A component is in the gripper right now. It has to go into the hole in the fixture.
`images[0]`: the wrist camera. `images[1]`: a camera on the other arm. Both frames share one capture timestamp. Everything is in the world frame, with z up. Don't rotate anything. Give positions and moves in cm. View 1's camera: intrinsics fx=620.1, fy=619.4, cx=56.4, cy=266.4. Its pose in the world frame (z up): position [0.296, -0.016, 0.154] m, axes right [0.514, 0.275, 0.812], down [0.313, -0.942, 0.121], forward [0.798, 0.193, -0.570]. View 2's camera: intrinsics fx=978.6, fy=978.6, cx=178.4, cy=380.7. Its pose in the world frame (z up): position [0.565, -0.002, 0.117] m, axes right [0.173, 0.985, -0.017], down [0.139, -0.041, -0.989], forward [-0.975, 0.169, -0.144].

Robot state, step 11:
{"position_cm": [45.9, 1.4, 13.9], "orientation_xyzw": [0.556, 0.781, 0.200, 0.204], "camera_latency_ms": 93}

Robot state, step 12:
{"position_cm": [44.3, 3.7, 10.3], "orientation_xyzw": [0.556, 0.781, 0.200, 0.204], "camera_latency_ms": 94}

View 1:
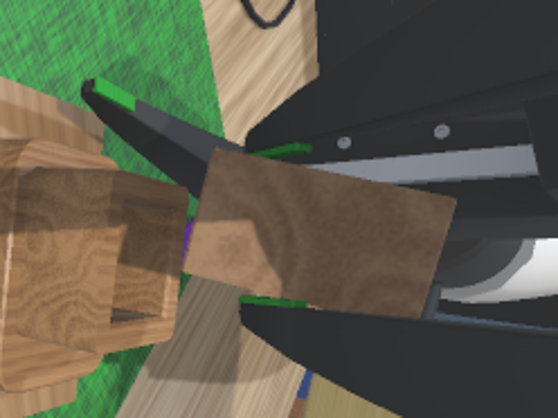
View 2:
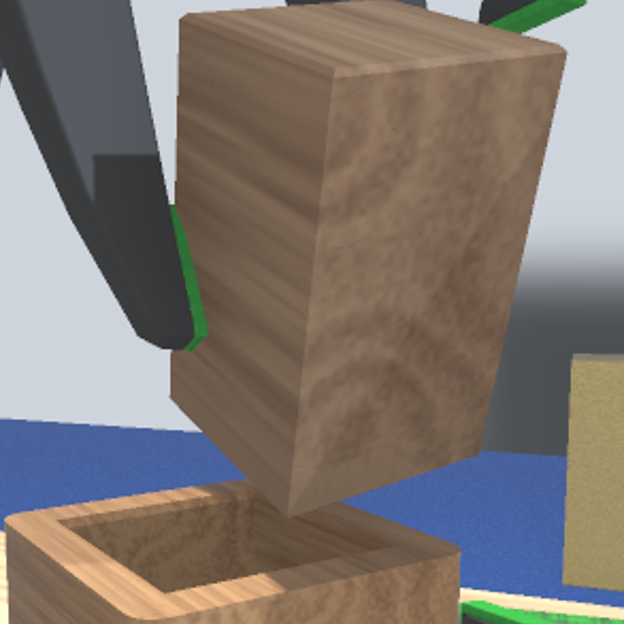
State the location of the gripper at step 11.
[45.9, 1.4, 13.9]

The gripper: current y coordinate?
3.7 cm

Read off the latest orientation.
[0.556, 0.781, 0.200, 0.204]

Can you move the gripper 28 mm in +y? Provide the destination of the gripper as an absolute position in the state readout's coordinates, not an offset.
[44.3, 6.5, 10.3]
